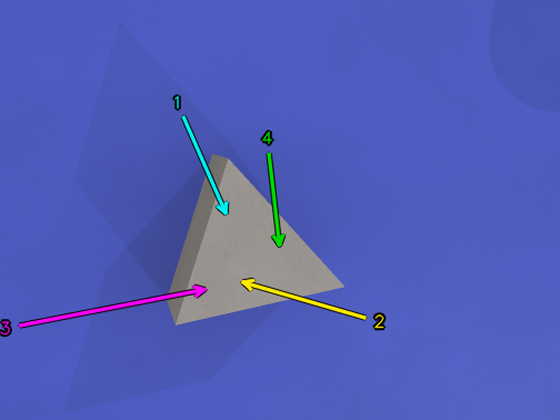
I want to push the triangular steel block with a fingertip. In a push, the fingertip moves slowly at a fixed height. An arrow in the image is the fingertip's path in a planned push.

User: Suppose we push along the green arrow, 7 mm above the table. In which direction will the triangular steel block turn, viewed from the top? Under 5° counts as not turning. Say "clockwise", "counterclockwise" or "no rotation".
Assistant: clockwise

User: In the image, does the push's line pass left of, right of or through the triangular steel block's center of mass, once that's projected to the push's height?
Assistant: Right of it

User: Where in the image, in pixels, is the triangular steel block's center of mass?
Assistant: (239, 248)

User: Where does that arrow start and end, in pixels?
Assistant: From (269, 154) to (279, 244)
